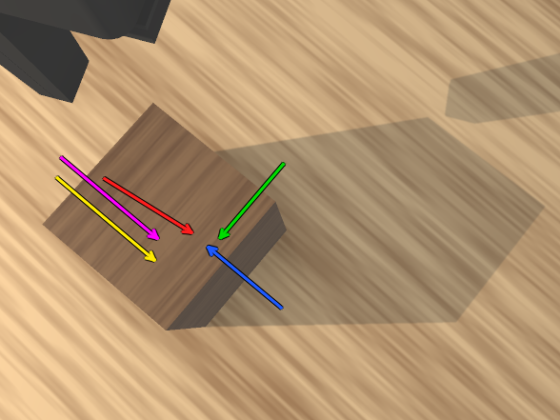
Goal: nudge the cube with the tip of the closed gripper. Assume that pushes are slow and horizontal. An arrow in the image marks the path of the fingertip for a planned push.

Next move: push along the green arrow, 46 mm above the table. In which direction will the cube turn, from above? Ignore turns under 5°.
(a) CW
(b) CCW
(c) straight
a
